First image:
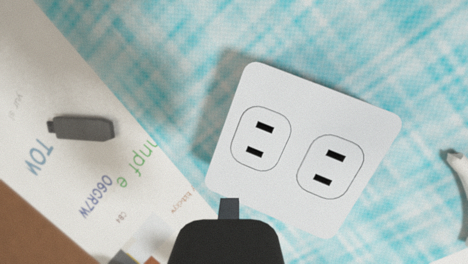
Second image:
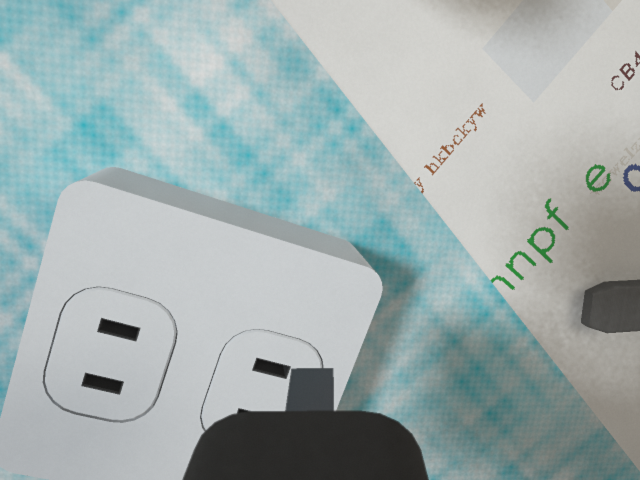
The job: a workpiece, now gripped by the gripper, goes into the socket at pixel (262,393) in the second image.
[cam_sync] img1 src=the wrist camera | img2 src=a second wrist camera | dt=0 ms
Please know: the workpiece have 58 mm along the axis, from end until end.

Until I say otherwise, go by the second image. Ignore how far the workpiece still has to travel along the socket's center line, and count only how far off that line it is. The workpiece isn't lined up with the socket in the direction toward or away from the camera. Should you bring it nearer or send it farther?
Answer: Farther
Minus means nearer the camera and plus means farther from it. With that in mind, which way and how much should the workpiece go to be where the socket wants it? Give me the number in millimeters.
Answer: +16.1 mm
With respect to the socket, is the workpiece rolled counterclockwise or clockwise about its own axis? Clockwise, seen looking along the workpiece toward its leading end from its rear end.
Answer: Counterclockwise
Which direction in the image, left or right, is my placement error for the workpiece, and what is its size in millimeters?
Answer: Right, 8.6 mm
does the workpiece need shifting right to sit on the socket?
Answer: no
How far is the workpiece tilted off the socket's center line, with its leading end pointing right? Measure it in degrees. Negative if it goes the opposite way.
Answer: +10.1
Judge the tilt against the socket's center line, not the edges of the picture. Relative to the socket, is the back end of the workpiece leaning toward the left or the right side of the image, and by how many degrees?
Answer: Toward the left side, 10.1 degrees
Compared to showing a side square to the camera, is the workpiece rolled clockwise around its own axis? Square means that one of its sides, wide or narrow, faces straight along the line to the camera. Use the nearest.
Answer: No
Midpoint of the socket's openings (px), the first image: (259, 139)
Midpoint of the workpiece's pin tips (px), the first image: (230, 215)
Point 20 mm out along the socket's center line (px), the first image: (254, 155)
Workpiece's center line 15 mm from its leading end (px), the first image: (228, 247)
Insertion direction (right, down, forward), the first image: [0.19, -0.26, 0.95]
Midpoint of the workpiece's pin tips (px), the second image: (313, 408)
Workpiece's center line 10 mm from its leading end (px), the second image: (311, 450)
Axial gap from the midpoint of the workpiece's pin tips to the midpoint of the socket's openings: 35.0 mm
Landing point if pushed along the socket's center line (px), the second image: (290, 320)
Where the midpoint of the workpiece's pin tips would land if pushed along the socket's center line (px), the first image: (245, 173)
